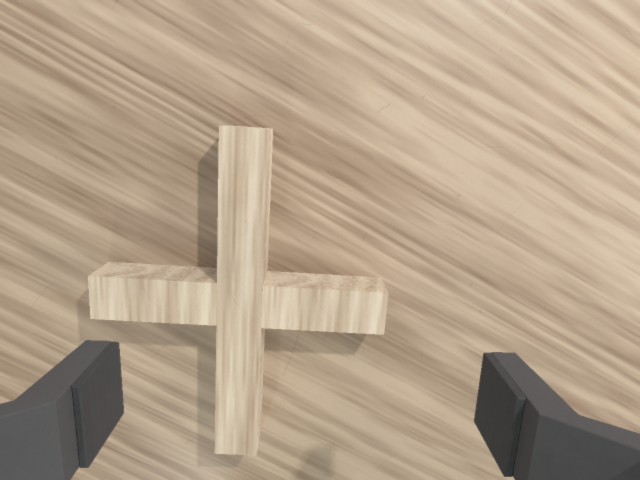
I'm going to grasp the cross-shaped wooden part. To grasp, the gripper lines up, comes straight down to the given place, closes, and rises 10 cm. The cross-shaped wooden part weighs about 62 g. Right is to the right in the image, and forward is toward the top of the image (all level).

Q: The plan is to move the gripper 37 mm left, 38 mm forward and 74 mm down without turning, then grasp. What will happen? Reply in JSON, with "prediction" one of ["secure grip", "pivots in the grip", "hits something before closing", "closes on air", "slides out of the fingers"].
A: {"prediction": "secure grip"}

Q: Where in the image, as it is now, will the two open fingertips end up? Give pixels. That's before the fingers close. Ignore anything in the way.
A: (94, 203) and (338, 213)

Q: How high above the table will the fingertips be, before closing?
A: 13 mm
